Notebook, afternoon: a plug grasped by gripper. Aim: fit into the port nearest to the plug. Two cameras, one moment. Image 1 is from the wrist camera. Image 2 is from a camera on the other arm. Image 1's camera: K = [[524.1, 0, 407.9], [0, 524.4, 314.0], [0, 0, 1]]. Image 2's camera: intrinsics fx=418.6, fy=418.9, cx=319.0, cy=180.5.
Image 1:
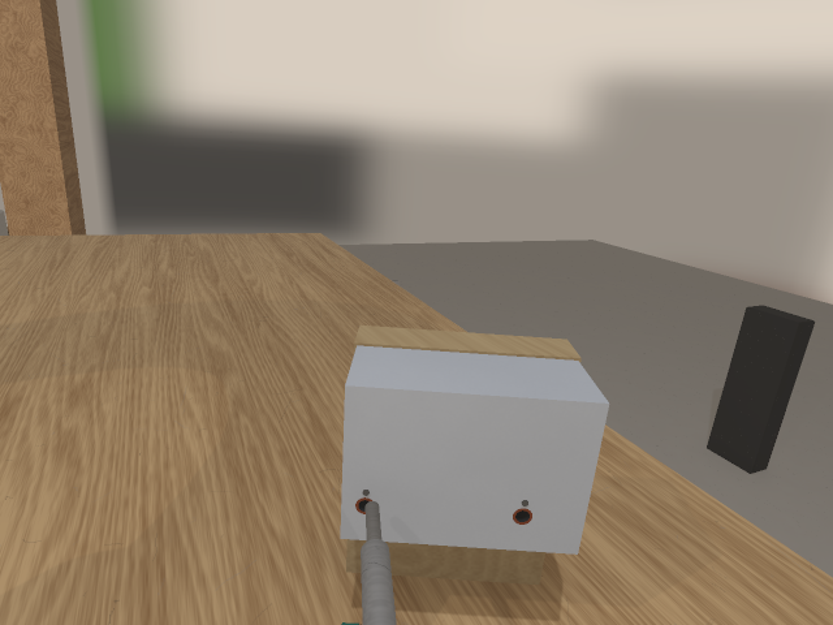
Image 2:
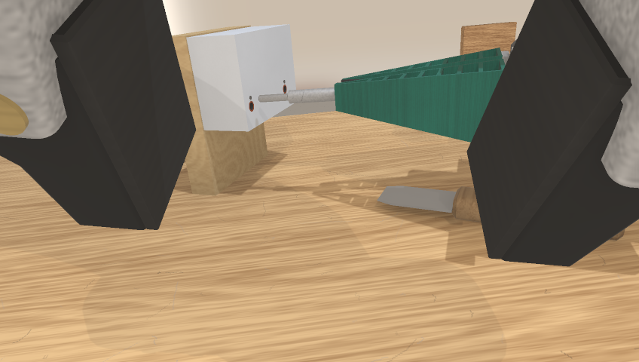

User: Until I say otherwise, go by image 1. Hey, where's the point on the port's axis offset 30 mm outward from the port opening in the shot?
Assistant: [353, 587]
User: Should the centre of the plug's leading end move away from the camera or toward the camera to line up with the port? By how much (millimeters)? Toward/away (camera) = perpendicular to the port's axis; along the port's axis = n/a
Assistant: Away, 4 mm
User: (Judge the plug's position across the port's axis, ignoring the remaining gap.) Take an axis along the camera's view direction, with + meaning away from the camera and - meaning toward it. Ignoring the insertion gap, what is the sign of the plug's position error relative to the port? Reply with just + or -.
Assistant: -
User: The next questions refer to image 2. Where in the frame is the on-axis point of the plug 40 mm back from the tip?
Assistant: [328, 94]
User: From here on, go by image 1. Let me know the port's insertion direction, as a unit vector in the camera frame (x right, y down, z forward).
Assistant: [0.02, -0.32, 0.95]
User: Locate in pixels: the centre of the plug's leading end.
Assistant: [372, 505]
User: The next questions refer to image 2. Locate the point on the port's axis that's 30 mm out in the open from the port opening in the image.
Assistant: [300, 106]
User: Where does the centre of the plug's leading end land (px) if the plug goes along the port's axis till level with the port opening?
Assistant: [252, 98]
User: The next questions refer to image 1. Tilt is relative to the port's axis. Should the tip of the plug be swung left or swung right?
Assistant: It should be swung right.
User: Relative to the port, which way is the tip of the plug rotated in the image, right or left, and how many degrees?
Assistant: Left, 7 degrees
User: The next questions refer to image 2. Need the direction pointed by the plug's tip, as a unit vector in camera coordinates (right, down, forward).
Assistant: [-0.97, 0.01, 0.24]
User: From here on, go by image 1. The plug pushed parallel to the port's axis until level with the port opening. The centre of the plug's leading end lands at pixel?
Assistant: [373, 495]
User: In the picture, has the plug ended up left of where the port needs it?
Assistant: No
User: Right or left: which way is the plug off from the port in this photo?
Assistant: It's off to the right.
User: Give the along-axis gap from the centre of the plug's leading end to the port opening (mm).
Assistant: 4 mm
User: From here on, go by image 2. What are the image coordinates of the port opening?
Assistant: [251, 106]
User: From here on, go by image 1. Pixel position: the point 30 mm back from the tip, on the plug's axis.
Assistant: [377, 588]
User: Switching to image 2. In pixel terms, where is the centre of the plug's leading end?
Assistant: [259, 98]
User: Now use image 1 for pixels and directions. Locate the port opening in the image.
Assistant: [365, 506]
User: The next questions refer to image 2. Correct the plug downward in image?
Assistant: Yes
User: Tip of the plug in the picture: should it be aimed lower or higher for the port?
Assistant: higher
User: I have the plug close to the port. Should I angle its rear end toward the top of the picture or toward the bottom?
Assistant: Bottom
